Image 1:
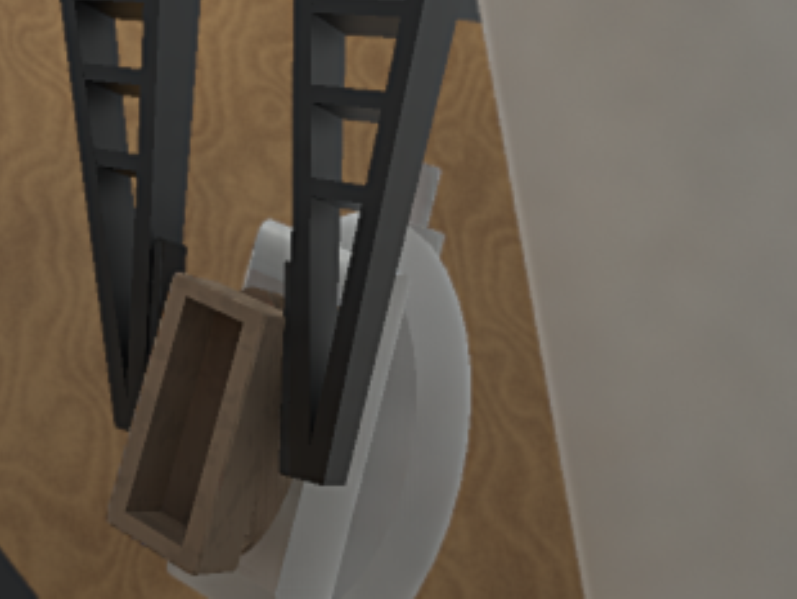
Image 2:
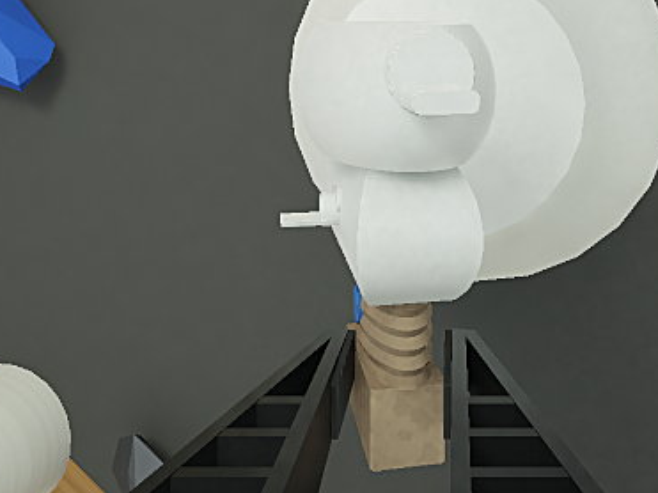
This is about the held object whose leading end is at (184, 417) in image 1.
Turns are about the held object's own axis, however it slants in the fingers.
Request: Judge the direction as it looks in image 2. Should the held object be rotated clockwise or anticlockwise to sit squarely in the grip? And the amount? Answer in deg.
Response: 13° clockwise
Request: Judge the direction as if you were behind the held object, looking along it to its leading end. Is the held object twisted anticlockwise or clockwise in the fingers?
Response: Anticlockwise
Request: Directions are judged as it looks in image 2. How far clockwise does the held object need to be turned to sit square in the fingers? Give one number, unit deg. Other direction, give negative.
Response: 13
